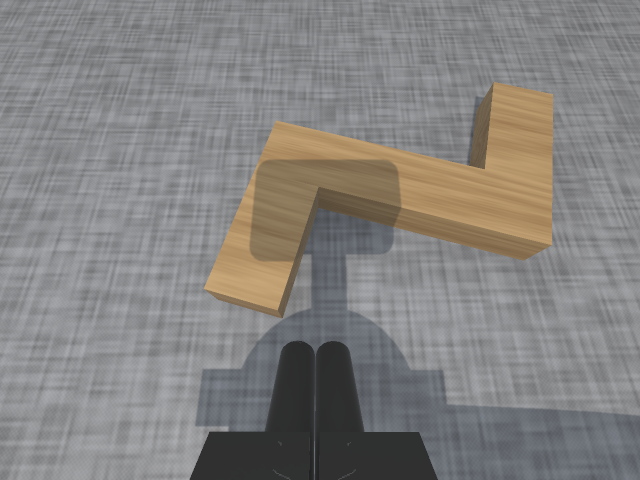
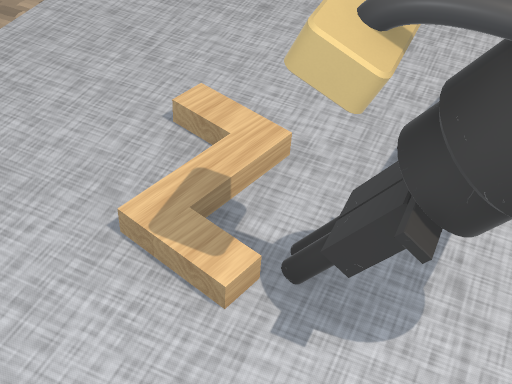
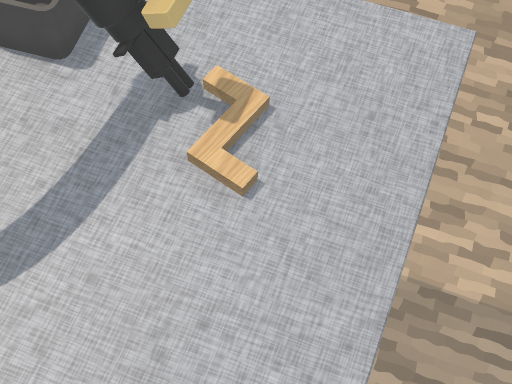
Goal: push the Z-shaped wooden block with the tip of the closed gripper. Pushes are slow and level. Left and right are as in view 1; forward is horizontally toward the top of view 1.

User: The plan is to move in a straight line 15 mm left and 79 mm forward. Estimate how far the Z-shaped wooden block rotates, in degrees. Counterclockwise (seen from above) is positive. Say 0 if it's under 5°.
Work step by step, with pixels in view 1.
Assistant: The push goes from [315, 359] to [283, 177].
In view 1, it goes mostly up.
The center of mass is at [397, 189].
The push's line passes left of the center of mass.
Pushing up, left of the center of mass, turns it clockwise.
Answer: -29

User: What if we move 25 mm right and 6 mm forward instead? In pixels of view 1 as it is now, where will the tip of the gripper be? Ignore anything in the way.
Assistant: [382, 343]

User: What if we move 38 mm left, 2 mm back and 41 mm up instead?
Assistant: [160, 360]
